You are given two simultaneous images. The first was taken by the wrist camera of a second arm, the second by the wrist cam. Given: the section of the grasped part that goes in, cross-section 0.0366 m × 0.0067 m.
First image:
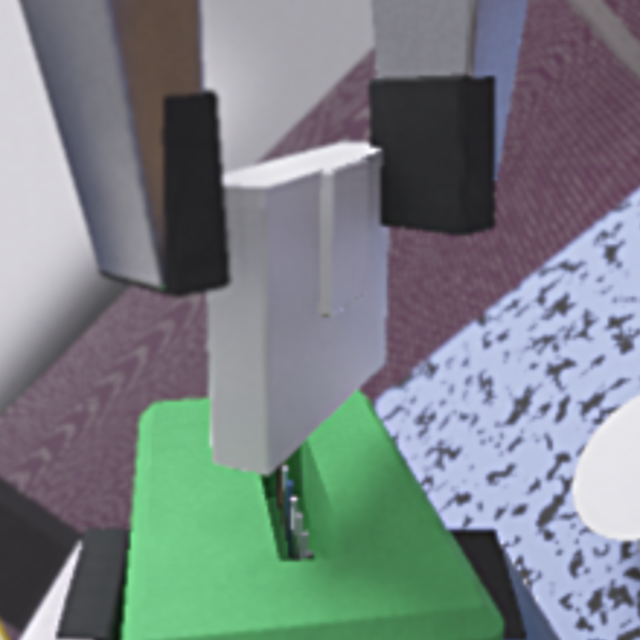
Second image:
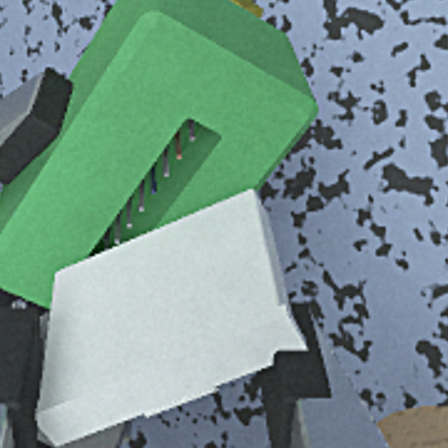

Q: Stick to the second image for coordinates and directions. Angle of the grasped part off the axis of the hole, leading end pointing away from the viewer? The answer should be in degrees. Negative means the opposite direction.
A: -2
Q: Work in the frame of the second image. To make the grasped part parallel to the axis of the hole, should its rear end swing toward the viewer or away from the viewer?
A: toward
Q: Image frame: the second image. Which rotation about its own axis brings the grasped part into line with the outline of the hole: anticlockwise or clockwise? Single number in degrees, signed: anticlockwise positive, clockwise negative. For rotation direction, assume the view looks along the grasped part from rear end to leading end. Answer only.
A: 31
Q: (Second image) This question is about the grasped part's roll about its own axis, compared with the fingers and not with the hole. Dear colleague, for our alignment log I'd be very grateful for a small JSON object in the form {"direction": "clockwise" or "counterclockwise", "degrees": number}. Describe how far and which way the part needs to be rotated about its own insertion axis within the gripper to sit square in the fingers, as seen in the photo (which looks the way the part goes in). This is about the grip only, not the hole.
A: {"direction": "clockwise", "degrees": 27}
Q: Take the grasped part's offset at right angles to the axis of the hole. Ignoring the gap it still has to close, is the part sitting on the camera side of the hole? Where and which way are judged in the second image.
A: No
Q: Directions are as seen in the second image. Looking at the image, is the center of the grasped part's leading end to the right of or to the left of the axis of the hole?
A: right
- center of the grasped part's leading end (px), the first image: (310, 407)
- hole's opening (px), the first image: (291, 479)
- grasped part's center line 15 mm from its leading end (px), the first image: (310, 284)
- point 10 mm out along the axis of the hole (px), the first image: (288, 400)
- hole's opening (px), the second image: (147, 205)
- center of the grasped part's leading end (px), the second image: (160, 244)
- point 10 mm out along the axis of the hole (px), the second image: (148, 241)
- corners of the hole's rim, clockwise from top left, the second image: (187, 116), (223, 136), (112, 285), (77, 269)
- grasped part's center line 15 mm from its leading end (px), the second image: (163, 309)
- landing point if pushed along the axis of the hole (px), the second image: (159, 212)
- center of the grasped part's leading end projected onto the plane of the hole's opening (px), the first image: (312, 478)
